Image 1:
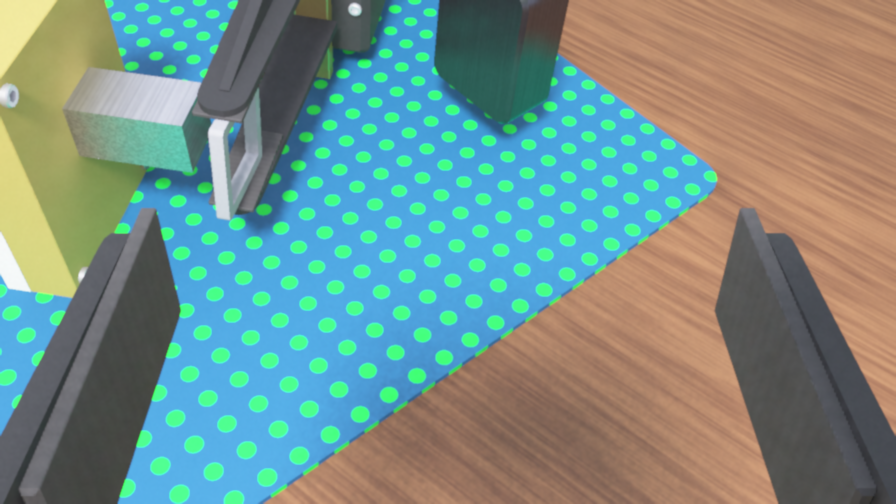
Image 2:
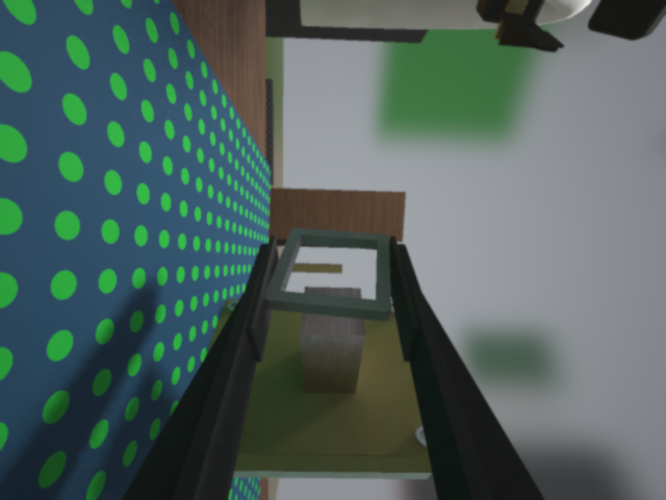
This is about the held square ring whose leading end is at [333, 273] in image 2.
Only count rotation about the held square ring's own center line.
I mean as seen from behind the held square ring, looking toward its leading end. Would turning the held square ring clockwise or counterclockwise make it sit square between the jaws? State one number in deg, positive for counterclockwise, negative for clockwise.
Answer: 7
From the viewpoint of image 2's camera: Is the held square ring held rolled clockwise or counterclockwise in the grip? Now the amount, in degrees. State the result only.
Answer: clockwise, 7 deg
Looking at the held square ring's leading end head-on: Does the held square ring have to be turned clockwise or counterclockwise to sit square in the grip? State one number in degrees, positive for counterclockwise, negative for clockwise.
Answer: -7
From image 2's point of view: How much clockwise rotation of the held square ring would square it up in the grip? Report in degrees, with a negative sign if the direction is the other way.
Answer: -7
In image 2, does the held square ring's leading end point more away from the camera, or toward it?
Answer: away
